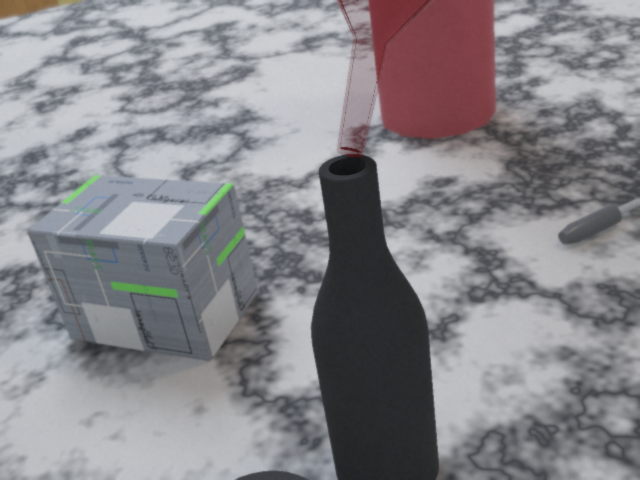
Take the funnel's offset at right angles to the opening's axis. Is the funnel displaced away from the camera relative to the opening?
Yes
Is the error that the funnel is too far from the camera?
Yes
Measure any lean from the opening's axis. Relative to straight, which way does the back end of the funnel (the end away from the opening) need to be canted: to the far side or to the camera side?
Camera side
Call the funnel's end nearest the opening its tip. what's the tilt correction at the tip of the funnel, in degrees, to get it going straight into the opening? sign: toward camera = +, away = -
-10°
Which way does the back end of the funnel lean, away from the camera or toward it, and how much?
Away from the camera, 10 degrees.
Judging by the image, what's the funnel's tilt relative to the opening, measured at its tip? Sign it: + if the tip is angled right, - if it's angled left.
-18°
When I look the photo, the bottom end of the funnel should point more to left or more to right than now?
right
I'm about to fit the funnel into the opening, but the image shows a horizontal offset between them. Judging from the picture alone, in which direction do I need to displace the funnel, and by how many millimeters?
Left, 1.2 mm.
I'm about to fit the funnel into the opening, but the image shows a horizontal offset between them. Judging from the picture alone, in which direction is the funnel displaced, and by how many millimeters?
Right, 1.2 mm.
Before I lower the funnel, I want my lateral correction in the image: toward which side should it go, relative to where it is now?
The left.
